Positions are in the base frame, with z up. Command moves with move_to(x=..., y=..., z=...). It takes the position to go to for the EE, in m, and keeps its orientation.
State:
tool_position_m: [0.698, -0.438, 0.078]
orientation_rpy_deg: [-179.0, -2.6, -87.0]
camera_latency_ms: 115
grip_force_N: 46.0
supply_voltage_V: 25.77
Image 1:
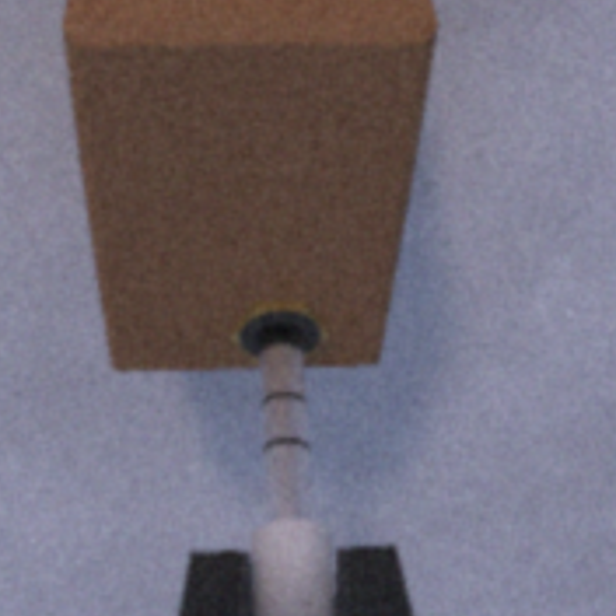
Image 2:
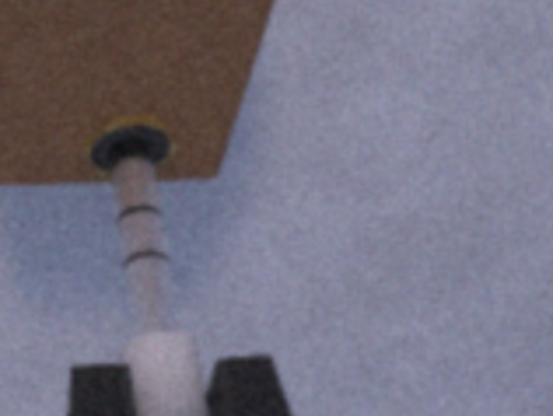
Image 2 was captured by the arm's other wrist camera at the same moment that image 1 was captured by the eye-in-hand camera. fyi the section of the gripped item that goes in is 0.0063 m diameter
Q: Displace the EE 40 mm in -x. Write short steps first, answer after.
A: Now at [0.698, -0.438, 0.078]
Move by [-0.040, 0.000, 0.000]
x: 0.698 - 0.040 = 0.658
y: -0.438 + 0.000 = -0.438
z: 0.078 + 0.000 = 0.078
Answer: move_to(x=0.658, y=-0.438, z=0.078)
